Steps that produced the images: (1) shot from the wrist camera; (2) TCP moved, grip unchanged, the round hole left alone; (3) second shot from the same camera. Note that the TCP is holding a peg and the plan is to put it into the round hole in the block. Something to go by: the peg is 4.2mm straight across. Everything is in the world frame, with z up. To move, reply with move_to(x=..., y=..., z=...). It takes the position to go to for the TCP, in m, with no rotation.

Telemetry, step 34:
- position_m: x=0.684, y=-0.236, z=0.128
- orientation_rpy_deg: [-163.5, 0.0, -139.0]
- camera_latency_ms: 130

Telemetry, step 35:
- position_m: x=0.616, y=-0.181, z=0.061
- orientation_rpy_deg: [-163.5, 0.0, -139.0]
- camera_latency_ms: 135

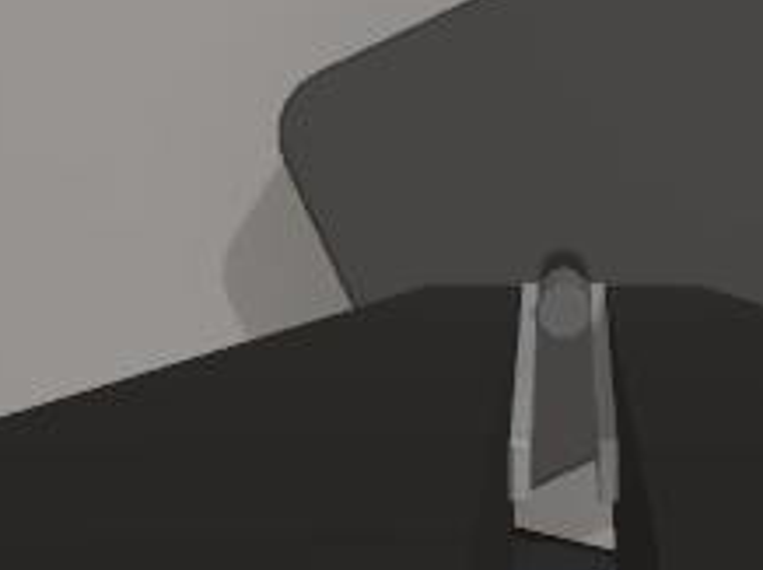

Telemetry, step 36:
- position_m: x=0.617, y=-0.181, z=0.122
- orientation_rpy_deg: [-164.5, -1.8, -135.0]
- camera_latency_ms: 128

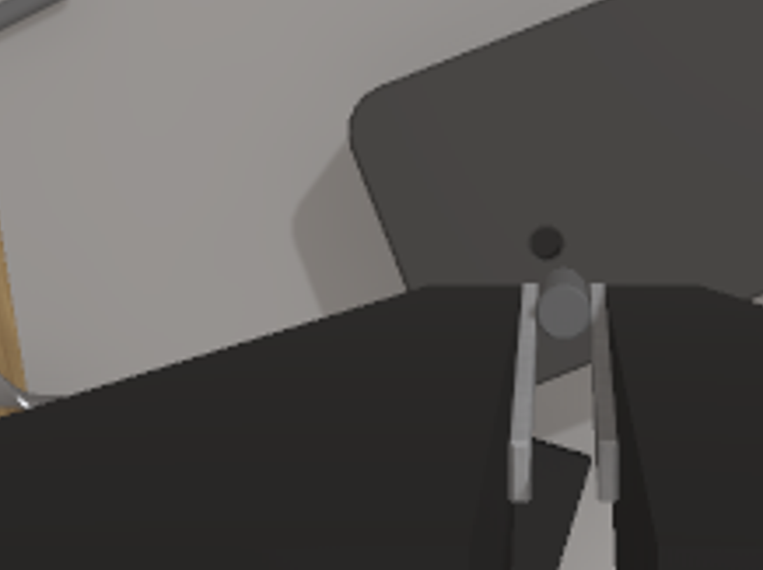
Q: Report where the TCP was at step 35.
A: x=0.616, y=-0.181, z=0.061
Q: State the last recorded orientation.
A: [-164.5, -1.8, -135.0]
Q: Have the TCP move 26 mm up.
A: move_to(x=0.617, y=-0.181, z=0.148)
